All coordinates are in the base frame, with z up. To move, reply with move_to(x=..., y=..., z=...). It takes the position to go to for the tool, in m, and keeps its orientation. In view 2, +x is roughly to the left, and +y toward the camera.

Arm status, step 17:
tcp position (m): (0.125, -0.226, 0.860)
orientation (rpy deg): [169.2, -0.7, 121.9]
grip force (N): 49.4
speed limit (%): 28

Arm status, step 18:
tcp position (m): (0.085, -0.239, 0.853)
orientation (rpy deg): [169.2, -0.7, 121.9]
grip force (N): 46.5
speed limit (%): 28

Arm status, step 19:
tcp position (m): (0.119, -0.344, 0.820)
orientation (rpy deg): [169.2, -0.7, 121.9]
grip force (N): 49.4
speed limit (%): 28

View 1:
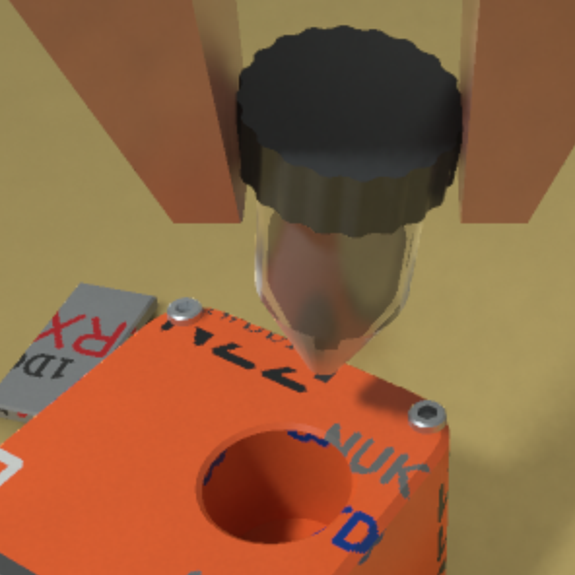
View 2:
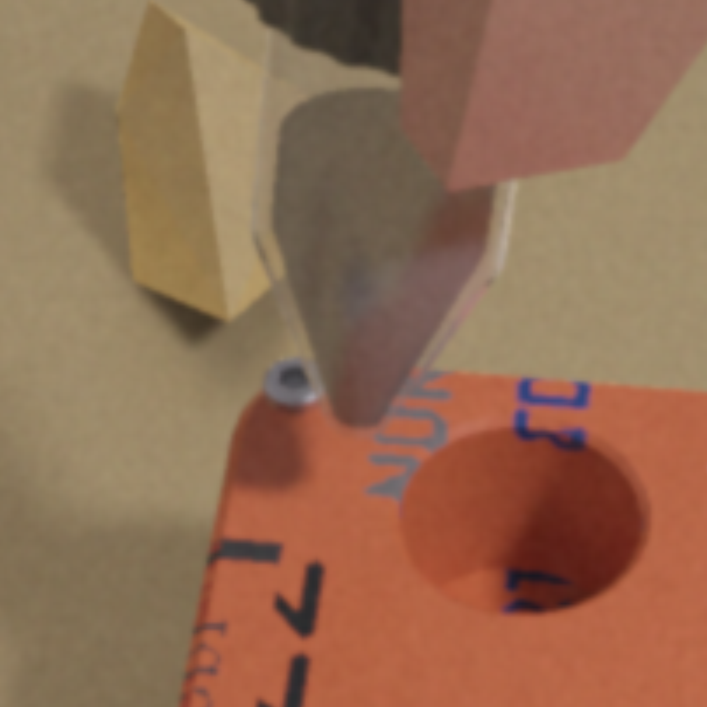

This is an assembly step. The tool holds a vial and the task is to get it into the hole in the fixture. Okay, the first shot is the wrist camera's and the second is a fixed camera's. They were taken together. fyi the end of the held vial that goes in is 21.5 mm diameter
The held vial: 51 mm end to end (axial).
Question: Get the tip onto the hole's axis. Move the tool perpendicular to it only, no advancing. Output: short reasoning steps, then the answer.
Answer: Now at (0.119, -0.344, 0.820)
Move by (-0.015, -0.001, 0.000)
x: 0.119 - 0.015 = 0.104
y: -0.344 - 0.001 = -0.345
z: 0.820 + 0.000 = 0.820
Answer: move_to(x=0.104, y=-0.345, z=0.820)

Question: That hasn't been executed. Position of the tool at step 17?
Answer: (0.125, -0.226, 0.860)
